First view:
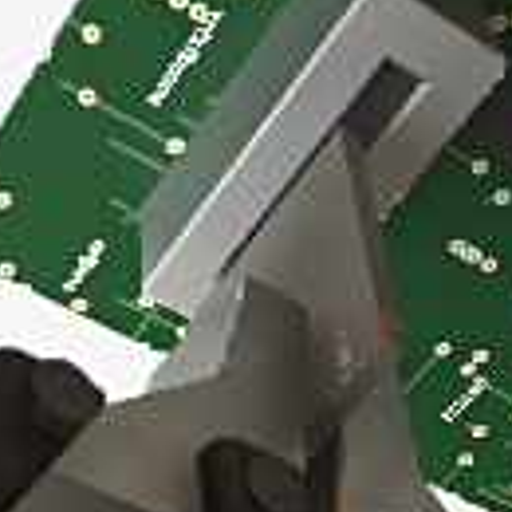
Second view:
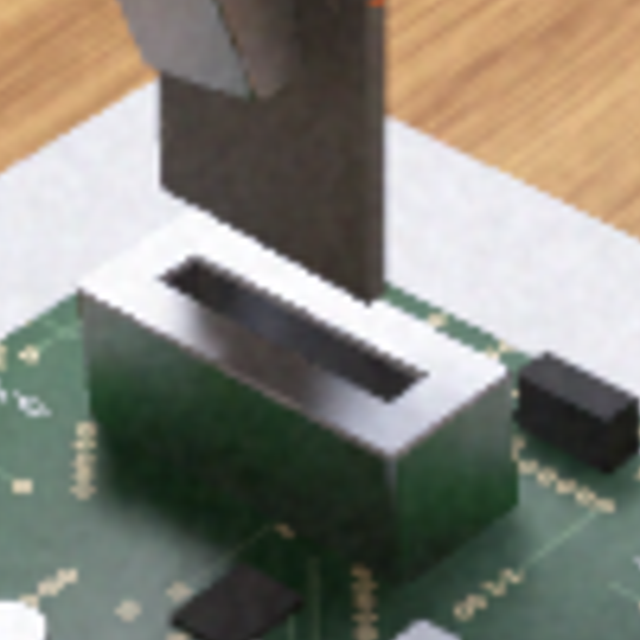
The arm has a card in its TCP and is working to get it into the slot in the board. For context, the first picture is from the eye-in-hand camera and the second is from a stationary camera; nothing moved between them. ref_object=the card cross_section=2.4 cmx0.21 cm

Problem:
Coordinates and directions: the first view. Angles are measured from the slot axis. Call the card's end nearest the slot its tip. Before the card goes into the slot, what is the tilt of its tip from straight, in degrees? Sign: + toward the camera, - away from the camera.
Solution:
-4°

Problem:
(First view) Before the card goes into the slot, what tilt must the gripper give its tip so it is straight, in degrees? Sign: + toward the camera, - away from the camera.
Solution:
+4°

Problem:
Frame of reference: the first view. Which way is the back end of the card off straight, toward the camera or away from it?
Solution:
Toward the camera, by 4°.

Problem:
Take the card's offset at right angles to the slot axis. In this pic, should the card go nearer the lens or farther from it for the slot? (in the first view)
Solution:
Nearer

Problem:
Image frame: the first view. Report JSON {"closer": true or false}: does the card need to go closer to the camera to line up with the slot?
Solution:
{"closer": true}

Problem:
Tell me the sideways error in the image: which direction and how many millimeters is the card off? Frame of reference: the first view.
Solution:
Left, 5 mm

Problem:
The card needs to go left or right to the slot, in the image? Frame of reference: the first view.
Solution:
Right

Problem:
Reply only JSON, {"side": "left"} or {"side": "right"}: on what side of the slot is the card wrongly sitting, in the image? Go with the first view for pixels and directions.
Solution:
{"side": "left"}
